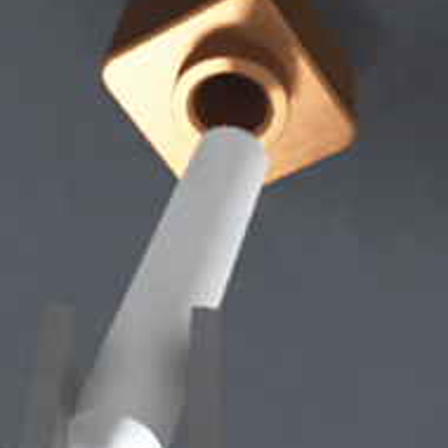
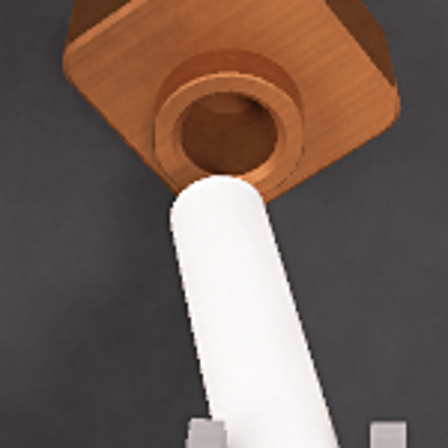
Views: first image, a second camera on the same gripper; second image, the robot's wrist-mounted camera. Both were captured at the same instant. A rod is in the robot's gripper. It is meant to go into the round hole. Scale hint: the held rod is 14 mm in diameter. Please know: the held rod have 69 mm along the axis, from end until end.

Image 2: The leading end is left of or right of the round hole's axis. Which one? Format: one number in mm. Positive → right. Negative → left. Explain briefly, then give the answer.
Leading end at [217, 215], round hole at [229, 140]
Gap along the axis ≈ 18.6 mm
Pushed straight in, it lands at [217, 147]
Its miss has a component of 11.9 px left
Scale that way ≈ 6.31 px/mm
Offset = 11.9 / 6.31 = 1.9 mm
Final answer: -1.9
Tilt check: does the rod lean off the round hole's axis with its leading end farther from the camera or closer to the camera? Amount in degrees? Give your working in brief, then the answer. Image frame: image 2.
If it were straight, the rod would be seen about 36° from end-on
It's seen about 37° from end-on
Its tail end leans 37 - 36 = 1° farther from the camera, so its leading end points closer to the camera
Final answer: Closer, 1°
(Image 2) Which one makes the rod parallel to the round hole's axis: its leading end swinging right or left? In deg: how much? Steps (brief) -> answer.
Leading end at [217, 215]
30 mm back along its center line: [251, 347]
If it were straight, that would be at [219, 348]
The difference has a component of 32.3 px right
At about 7.7 px/mm, that's 32.3 / 7.7 = 4.2 mm
Its tail end leans asin(4.2 / 30) = 8° that way, so its leading end points left
Final answer: Right, 8°
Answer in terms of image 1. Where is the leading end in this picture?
[230, 158]
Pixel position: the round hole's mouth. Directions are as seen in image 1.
[229, 109]
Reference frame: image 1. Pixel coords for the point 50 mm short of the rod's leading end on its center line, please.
[154, 346]
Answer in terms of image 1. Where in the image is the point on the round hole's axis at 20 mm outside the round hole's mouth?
[219, 167]
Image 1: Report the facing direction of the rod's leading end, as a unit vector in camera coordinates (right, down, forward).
[0.26, -0.46, 0.85]
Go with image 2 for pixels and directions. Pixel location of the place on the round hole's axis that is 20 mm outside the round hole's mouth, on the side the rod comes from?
[230, 213]
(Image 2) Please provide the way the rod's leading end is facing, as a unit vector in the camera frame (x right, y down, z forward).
[-0.23, -0.50, 0.83]
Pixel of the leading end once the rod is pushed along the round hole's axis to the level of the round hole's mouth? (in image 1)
[239, 104]
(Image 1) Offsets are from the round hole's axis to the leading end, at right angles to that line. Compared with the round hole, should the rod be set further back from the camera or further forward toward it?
Further back
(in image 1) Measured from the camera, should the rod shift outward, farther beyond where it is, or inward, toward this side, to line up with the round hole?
Outward
